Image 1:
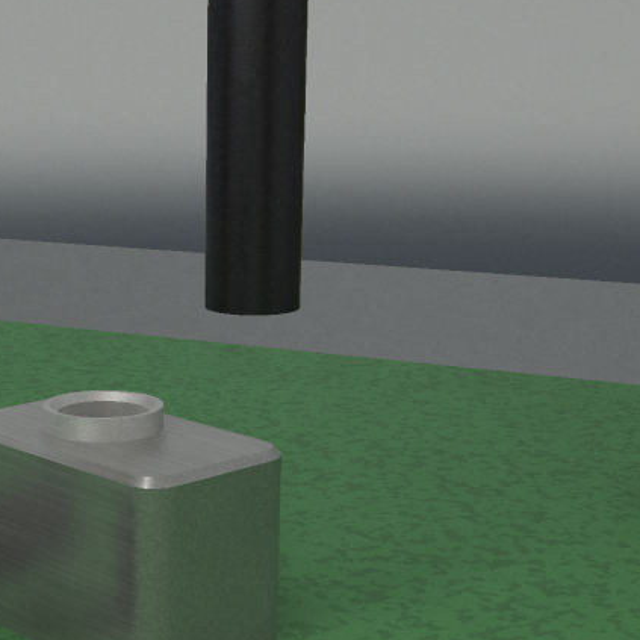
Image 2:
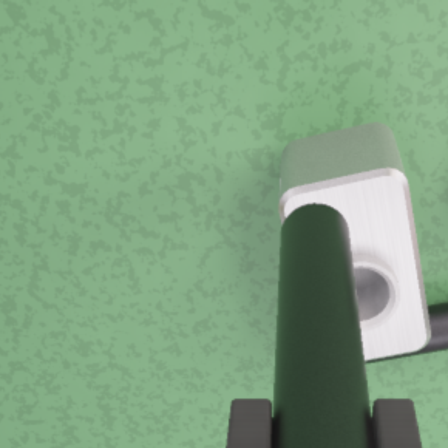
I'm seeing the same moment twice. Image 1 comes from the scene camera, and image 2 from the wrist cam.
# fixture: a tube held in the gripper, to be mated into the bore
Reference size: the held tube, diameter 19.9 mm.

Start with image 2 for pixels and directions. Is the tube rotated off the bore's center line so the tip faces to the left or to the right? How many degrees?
0 degrees
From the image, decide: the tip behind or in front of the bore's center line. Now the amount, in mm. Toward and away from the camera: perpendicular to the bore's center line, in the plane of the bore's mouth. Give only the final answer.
in front, 38.3 mm
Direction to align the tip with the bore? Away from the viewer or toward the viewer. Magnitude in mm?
away, 38.3 mm
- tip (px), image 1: (252, 306)
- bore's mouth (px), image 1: (103, 404)
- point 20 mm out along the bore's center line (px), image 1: (102, 318)
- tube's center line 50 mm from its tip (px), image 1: (256, 59)
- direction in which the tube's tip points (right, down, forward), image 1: [0.01, 0.97, 0.26]
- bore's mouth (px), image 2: (359, 298)
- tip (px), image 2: (315, 235)
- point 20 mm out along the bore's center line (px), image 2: (363, 329)
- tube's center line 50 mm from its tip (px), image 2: (318, 329)
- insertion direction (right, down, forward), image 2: [0.00, -0.59, 0.81]
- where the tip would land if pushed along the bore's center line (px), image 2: (313, 197)
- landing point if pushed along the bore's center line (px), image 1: (249, 431)
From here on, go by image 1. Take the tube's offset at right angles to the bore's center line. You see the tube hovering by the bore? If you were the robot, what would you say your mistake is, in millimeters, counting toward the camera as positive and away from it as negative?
+23.6 mm
